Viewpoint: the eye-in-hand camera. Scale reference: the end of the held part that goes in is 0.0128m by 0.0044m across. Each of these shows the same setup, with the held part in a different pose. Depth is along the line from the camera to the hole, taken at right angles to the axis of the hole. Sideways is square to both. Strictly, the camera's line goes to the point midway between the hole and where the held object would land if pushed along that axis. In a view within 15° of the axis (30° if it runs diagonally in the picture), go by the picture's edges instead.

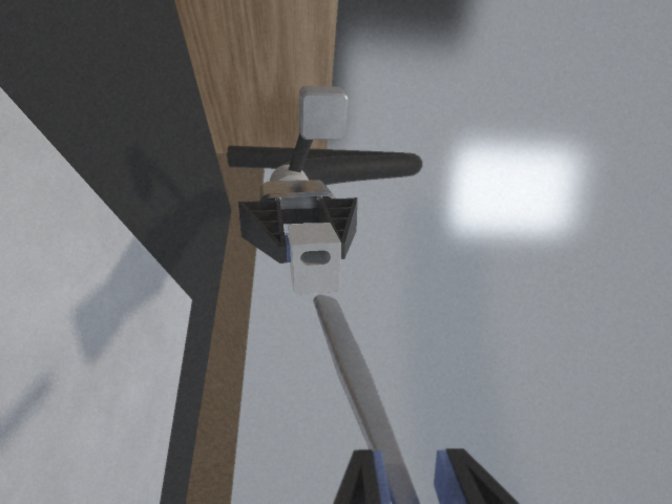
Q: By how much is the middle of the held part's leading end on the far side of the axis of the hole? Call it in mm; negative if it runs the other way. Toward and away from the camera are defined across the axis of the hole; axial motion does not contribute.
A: +8.8

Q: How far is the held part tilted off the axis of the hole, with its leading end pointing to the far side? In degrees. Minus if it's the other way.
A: 0

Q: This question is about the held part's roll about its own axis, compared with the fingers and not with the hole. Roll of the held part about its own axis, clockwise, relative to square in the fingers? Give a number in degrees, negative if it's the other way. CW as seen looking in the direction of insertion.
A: +19

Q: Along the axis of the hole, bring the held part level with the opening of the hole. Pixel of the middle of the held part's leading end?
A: (316, 272)

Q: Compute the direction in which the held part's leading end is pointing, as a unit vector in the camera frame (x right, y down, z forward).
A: [-0.22, -0.36, 0.91]

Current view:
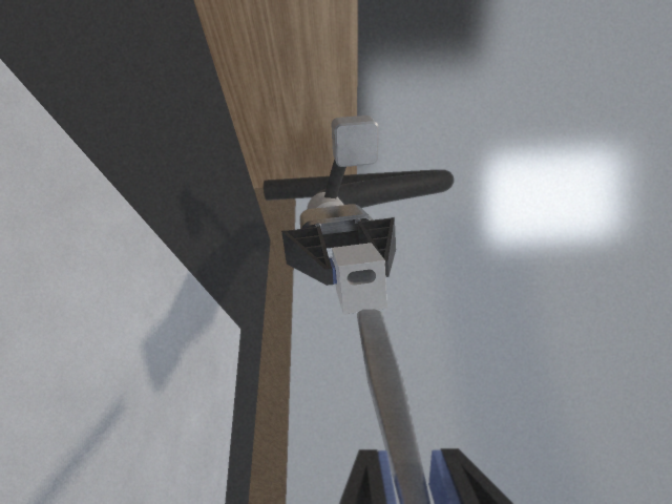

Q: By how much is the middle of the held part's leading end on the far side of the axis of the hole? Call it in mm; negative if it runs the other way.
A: +5.6

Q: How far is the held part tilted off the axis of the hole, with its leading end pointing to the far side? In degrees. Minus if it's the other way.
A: +3

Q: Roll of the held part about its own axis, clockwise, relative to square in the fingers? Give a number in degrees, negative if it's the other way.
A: 0

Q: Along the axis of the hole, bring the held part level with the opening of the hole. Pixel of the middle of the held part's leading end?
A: (358, 288)

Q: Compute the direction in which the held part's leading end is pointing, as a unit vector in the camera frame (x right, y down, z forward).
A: [-0.02, -0.28, 0.96]

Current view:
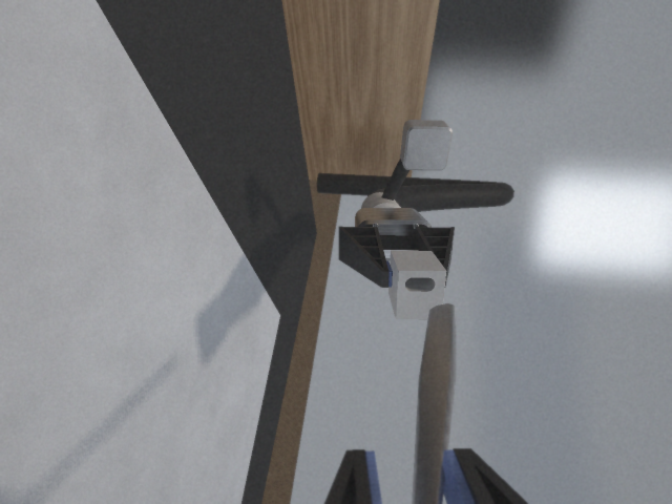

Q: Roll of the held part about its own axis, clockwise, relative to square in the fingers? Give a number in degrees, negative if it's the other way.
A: -23

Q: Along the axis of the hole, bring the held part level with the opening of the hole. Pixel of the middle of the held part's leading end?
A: (429, 283)

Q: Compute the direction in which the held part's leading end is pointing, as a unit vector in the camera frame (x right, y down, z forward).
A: [0.31, -0.31, 0.90]

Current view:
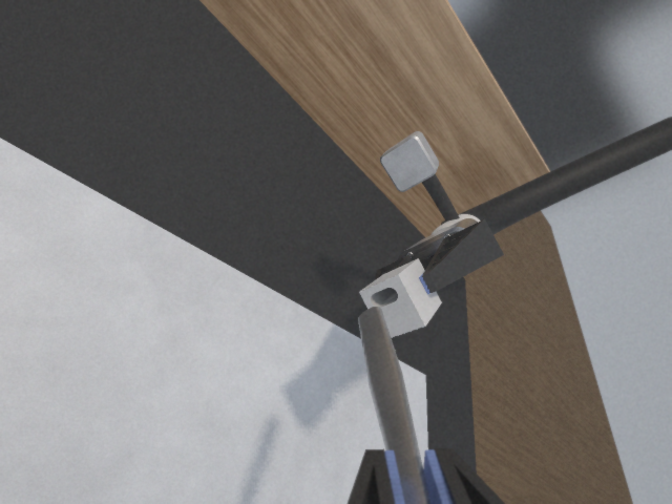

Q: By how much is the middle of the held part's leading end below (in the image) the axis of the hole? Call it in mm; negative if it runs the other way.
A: +0.6

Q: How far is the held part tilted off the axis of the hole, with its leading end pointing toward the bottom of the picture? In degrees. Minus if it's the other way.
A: -2

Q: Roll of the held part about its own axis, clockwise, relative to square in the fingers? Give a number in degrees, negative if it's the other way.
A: -31

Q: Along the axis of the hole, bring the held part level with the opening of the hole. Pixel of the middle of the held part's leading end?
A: (383, 298)

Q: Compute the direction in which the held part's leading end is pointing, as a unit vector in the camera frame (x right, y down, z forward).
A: [-0.02, -0.28, 0.96]

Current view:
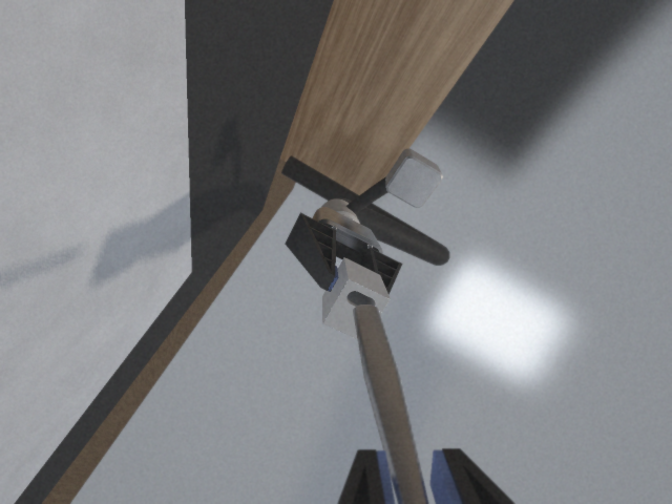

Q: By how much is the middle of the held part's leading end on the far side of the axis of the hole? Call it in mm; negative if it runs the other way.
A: -5.8

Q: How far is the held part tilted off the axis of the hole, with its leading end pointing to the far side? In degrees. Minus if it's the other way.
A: 0

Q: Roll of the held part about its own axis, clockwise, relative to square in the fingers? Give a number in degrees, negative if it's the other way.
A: 0

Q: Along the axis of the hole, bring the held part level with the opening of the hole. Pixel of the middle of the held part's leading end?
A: (360, 291)

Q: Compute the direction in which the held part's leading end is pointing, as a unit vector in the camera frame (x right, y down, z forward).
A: [-0.03, -0.30, 0.95]

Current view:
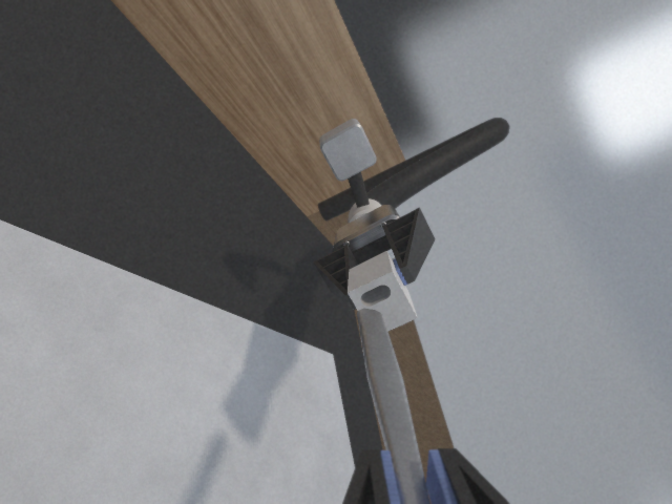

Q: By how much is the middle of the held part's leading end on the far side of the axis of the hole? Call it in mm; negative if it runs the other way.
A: +2.1

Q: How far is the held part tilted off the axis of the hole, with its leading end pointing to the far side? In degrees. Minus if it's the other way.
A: 0

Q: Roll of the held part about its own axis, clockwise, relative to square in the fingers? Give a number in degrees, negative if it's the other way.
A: +10

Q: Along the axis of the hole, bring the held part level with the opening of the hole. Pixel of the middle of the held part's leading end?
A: (368, 300)

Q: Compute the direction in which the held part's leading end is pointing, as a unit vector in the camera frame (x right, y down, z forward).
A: [-0.02, -0.28, 0.96]

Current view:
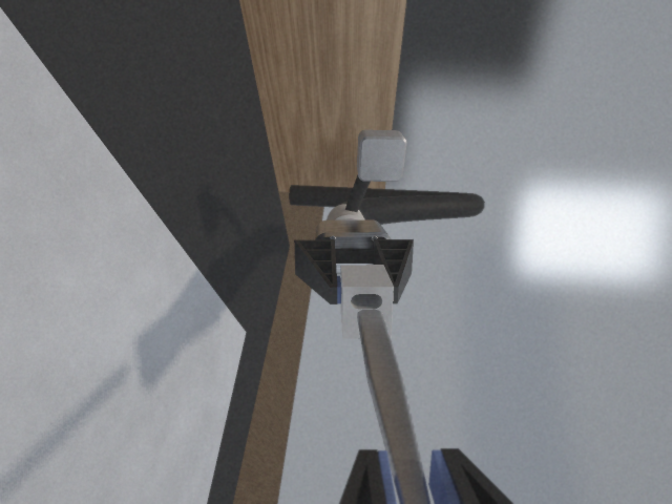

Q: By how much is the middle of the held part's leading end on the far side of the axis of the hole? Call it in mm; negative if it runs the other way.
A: 0.0

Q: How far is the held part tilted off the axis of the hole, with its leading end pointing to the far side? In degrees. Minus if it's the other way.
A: 0

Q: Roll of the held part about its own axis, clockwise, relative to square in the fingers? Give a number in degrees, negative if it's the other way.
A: 0

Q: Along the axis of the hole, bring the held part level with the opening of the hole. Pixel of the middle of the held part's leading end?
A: (366, 301)

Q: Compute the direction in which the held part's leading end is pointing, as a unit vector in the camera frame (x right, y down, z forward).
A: [-0.02, -0.28, 0.96]

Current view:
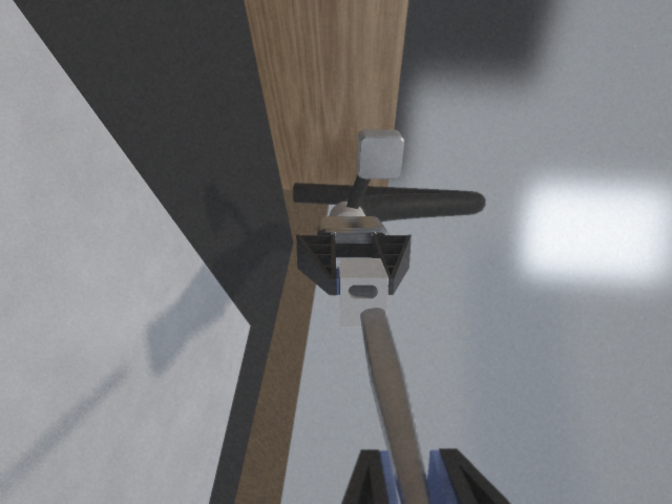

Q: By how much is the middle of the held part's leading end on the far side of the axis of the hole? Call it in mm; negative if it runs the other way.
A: +0.6

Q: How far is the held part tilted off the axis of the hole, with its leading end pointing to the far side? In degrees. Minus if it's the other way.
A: 0

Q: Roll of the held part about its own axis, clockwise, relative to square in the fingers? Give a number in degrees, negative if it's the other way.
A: -10

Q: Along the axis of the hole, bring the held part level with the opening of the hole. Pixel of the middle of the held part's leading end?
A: (367, 291)

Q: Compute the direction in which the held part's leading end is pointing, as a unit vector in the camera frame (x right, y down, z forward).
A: [0.00, -0.28, 0.96]
